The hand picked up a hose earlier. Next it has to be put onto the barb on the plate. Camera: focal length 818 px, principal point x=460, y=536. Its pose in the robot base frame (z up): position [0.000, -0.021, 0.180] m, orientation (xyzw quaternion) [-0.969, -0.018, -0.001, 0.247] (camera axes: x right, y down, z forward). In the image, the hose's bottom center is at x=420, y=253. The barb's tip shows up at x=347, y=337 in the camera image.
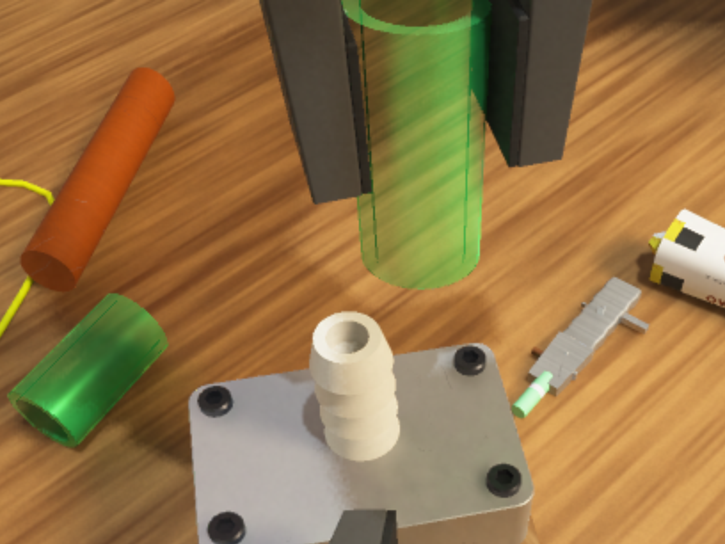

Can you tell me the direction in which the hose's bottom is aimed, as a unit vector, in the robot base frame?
[-0.01, -0.14, -0.99]

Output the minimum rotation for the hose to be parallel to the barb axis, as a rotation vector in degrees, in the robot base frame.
[8, -1, 0]

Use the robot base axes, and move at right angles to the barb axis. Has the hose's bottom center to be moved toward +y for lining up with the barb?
No

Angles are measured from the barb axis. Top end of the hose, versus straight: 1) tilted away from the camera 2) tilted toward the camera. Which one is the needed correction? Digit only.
2

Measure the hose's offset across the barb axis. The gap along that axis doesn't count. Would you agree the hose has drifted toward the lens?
No

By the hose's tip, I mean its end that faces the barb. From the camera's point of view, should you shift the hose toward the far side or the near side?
The near side

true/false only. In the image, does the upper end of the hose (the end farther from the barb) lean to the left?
false

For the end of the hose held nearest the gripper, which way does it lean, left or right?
right

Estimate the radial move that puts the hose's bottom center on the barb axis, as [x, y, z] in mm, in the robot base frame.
[-11.7, -13.4, 0.0]

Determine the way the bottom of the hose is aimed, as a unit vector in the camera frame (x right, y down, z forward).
[-0.03, 0.60, 0.80]

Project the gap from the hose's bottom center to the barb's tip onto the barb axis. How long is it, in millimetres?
6.0 mm

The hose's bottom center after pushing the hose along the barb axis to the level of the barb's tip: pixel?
x=421, y=280
